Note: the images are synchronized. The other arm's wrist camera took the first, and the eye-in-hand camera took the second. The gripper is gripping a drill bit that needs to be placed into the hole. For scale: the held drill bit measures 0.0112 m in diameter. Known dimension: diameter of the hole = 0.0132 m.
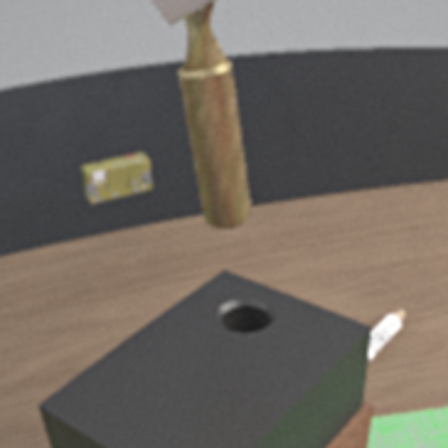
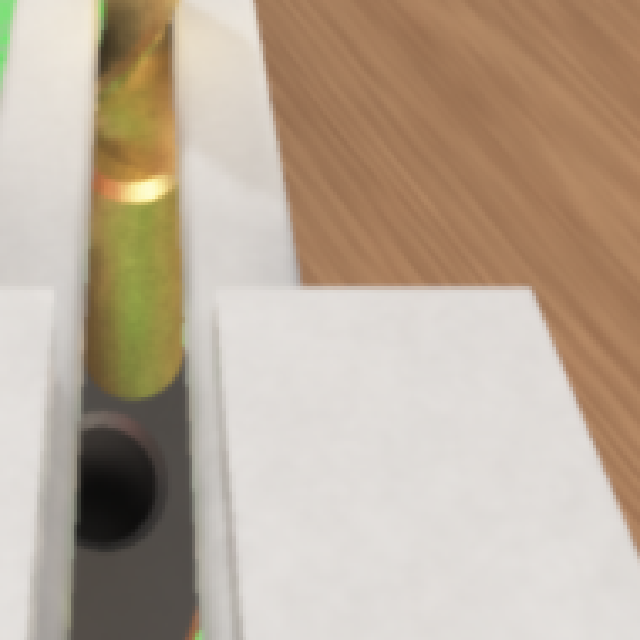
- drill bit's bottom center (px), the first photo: [228, 219]
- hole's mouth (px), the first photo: [245, 315]
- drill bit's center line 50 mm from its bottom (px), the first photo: [198, 21]
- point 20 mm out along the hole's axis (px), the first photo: [244, 249]
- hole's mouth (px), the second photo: [104, 479]
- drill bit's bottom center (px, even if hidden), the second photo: [132, 353]
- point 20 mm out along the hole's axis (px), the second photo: [121, 417]
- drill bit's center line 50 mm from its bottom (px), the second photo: [131, 78]
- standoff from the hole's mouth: 28 mm
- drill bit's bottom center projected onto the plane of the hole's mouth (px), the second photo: [107, 444]
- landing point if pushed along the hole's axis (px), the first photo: [231, 312]
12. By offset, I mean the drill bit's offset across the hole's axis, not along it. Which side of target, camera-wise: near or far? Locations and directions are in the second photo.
Far.
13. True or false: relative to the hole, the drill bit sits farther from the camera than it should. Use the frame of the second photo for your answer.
True
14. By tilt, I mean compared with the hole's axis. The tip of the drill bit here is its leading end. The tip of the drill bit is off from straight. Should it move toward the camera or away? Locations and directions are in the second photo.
away
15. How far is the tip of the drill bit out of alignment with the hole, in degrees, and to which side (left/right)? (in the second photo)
7.5 degrees, right
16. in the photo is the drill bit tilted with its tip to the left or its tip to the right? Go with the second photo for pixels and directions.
right
